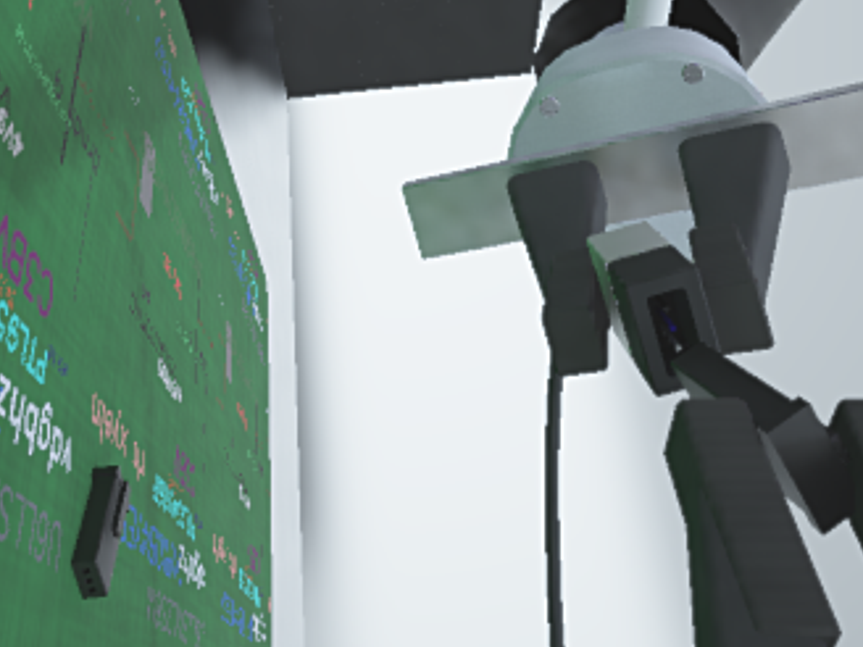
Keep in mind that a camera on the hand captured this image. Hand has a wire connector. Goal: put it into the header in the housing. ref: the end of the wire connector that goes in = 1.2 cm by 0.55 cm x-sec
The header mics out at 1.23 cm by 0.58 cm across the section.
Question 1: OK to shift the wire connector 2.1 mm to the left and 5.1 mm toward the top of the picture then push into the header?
Not yet. Tilt the wire connector's back end 10 degrees to the left and 4 degrees toward the bottom of the picture, pivoting on its tip. Roll it 13 degrees clockwise, as seen from its back end. Then make that move, and guide it straight in.
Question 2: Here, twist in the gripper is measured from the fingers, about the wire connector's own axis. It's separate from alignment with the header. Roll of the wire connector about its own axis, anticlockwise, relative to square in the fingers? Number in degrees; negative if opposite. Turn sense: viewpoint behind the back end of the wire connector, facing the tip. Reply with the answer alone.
30
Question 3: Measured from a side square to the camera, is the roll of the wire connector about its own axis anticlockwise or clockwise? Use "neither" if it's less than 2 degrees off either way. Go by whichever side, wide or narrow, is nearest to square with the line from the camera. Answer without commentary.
clockwise
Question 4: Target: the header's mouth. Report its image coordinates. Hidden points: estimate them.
(676, 332)
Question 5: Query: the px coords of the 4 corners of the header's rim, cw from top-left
(645, 297), (685, 286), (707, 367), (668, 378)
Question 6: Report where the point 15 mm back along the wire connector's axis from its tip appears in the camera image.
(774, 437)
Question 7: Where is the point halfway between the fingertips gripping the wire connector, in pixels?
(781, 426)
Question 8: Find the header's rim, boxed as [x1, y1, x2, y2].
[645, 286, 707, 378]
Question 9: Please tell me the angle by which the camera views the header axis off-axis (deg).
28
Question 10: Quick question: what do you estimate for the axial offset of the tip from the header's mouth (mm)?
5.9
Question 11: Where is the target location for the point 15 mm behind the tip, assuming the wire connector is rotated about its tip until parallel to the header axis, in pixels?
(753, 446)
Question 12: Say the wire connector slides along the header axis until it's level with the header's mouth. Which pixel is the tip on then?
(690, 367)
